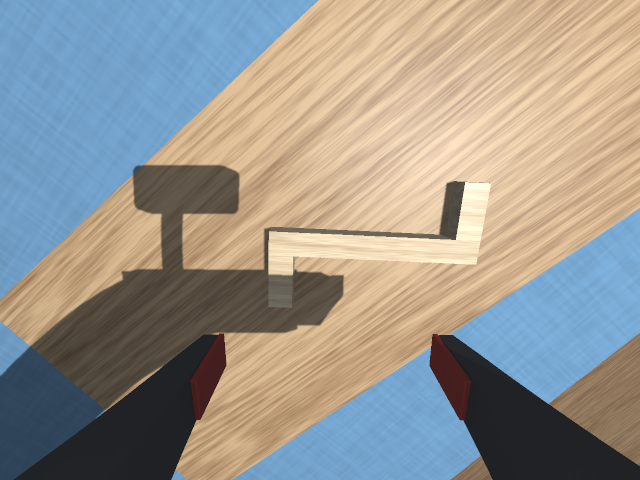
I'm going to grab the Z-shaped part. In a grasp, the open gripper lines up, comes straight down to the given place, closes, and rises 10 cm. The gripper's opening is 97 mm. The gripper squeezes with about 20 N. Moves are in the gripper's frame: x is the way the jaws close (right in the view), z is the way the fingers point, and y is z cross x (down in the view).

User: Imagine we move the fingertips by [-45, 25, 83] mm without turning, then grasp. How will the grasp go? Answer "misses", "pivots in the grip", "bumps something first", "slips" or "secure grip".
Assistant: misses

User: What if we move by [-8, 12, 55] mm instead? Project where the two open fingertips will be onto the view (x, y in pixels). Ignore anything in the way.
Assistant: [240, 315] and [386, 315]

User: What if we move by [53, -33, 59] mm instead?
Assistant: [332, 248] and [482, 249]

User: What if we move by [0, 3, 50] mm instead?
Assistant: [250, 306] and [401, 307]

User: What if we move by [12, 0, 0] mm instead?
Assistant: [251, 349] and [456, 349]
